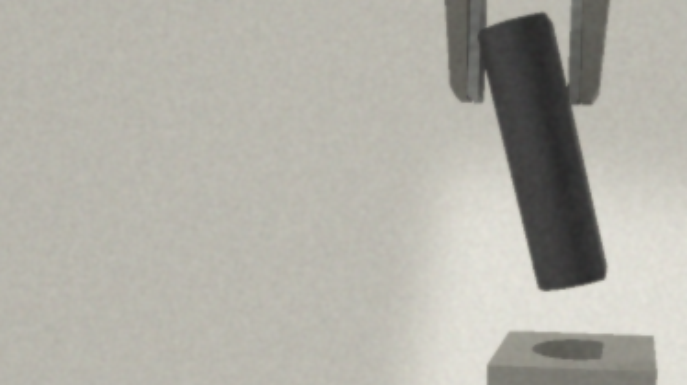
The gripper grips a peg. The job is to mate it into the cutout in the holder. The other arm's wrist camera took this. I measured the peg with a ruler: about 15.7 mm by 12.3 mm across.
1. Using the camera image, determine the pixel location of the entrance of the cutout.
(576, 349)

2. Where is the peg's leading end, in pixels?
(581, 279)

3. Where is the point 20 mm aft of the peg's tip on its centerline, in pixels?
(555, 166)

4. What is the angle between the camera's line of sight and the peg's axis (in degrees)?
82

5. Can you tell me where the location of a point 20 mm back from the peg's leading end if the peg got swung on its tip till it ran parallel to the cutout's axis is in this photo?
(584, 162)

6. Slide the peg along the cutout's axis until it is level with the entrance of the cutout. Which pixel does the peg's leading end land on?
(580, 349)

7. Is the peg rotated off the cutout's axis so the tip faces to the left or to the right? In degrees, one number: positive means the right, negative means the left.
+14

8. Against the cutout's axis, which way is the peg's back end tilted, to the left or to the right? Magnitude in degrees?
14° left
